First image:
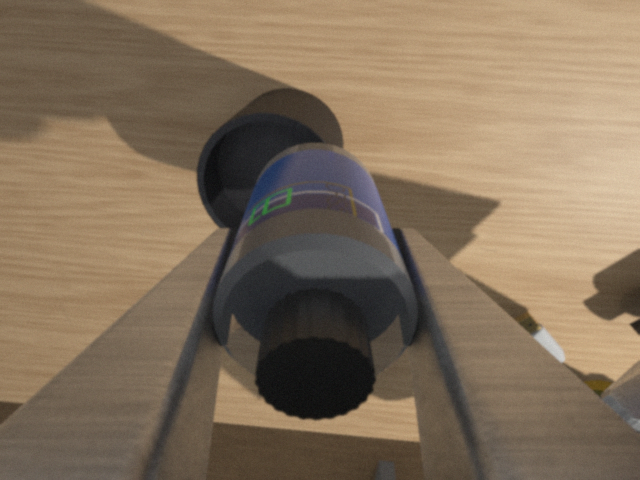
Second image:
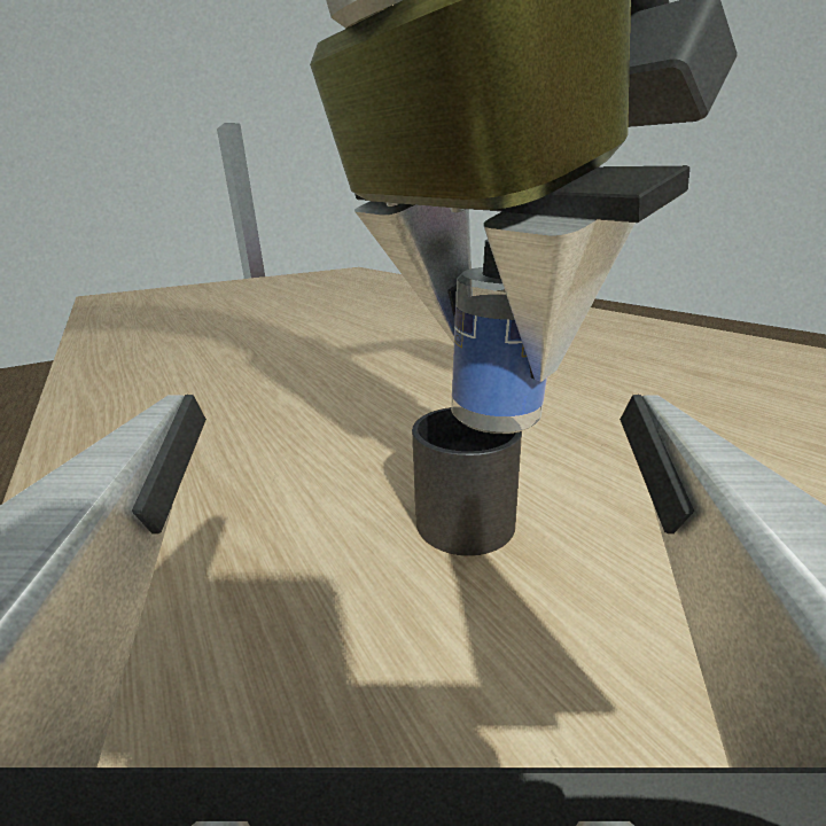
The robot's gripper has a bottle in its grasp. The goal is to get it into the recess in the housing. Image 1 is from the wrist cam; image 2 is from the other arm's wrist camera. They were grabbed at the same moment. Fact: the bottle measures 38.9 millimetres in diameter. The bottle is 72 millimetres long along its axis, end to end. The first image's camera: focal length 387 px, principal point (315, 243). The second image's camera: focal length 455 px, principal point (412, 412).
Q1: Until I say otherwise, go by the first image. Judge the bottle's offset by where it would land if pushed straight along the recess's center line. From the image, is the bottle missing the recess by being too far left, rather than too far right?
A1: No

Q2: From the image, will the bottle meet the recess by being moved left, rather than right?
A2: Yes

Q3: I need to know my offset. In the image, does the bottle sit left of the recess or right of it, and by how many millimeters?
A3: Right of it, 16.1 mm

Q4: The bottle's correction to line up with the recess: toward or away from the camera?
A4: Away

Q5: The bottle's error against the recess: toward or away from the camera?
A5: Toward

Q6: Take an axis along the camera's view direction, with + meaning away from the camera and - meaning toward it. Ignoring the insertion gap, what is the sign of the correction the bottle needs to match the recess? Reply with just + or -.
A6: +

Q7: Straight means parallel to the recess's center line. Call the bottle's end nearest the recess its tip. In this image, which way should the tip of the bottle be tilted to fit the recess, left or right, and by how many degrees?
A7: Right, 4 degrees

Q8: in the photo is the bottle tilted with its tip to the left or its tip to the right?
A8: left

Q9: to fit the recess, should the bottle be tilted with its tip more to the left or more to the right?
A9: right
